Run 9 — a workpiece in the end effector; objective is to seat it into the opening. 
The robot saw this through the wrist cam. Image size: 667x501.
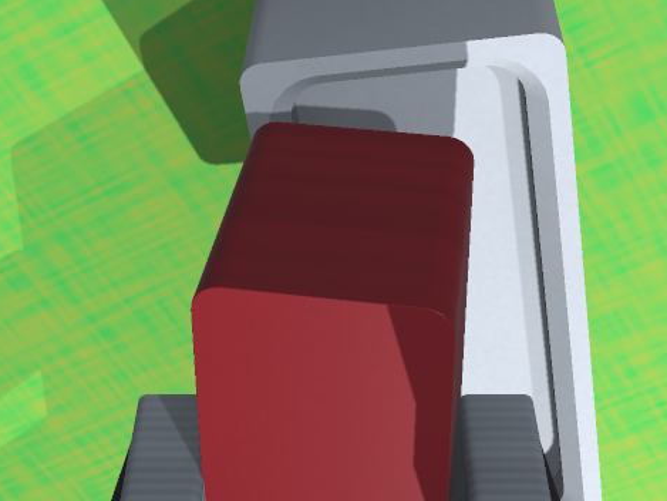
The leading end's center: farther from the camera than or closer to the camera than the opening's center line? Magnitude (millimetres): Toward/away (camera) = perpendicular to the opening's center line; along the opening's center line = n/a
Farther, 0.3 mm

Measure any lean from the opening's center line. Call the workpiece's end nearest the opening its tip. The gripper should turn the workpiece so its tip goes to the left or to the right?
So the tip goes to the left.

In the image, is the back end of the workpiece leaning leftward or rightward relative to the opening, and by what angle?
Leftward, 7°

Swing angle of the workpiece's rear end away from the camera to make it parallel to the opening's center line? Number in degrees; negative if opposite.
-1

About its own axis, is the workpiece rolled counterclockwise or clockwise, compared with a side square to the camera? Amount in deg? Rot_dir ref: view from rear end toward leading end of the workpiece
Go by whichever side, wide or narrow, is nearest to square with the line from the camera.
Counterclockwise, 8°

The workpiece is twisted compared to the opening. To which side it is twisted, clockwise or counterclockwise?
Clockwise

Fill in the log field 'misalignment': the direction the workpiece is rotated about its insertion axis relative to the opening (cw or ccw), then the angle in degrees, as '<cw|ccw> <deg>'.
cw 8
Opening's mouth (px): [438, 329]
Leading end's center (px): [360, 366]
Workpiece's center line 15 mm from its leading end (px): [337, 484]
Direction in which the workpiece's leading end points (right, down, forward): [0.15, -0.45, 0.88]
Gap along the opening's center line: 5.1 mm
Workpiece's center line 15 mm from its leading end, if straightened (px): [356, 484]
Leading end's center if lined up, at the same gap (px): [440, 364]
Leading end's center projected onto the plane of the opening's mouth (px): [361, 331]
